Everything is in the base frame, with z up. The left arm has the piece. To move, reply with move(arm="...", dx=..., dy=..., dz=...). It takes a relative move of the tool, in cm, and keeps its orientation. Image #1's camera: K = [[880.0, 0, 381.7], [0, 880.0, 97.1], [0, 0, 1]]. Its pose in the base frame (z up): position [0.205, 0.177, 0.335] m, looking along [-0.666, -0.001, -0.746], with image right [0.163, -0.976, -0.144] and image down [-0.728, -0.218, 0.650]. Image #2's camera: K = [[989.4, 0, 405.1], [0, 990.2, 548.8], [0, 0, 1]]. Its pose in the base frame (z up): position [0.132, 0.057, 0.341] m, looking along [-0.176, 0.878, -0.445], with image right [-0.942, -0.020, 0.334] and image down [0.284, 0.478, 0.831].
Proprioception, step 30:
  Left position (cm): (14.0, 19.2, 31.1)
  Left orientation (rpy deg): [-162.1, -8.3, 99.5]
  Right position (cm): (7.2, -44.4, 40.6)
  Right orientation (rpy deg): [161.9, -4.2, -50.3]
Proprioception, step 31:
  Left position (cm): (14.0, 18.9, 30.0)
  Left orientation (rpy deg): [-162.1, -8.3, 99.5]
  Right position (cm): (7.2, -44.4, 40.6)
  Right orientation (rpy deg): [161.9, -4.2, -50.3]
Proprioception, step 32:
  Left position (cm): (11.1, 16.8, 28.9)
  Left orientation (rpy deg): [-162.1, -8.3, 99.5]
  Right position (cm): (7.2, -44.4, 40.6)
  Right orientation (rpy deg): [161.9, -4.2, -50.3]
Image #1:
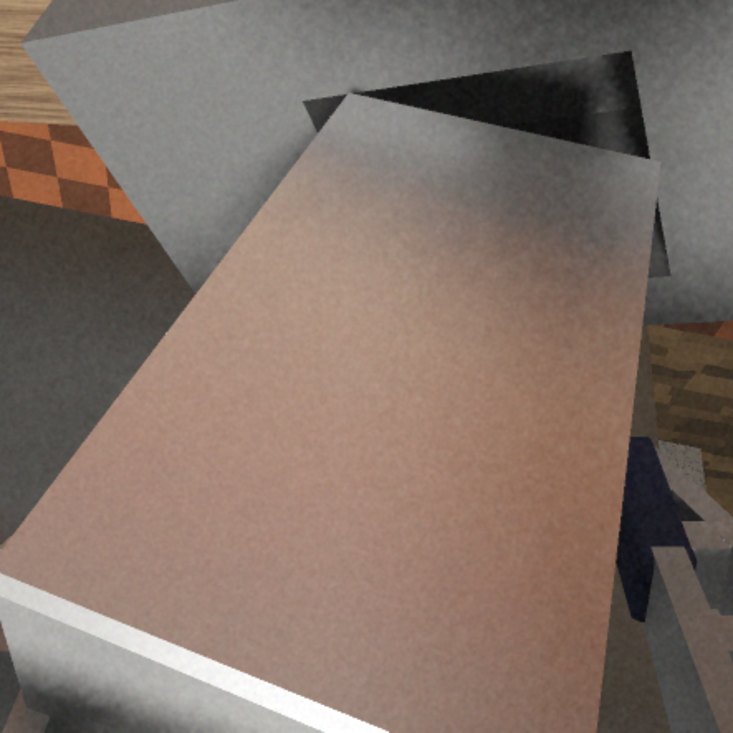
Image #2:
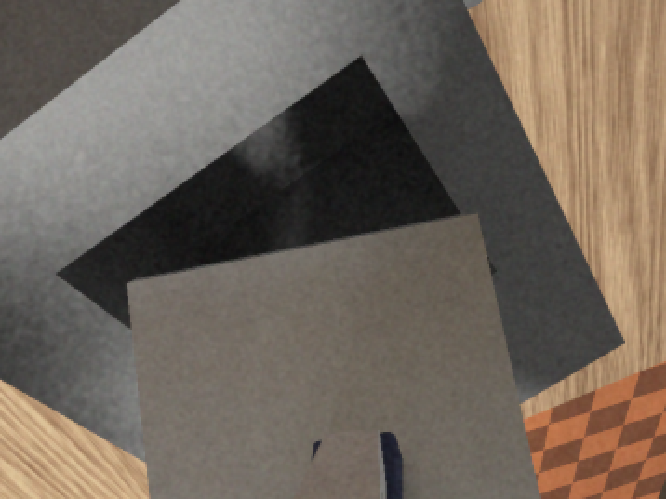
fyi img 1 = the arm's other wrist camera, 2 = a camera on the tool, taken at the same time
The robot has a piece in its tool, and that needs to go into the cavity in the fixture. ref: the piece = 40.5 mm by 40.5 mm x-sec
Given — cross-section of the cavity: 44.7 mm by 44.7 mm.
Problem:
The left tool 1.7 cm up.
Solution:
move(arm="left", dx=0.0, dy=0.0, dz=1.7)
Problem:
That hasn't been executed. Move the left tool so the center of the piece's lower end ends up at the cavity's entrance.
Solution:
move(arm="left", dx=0.1, dy=-0.1, dz=-0.9)
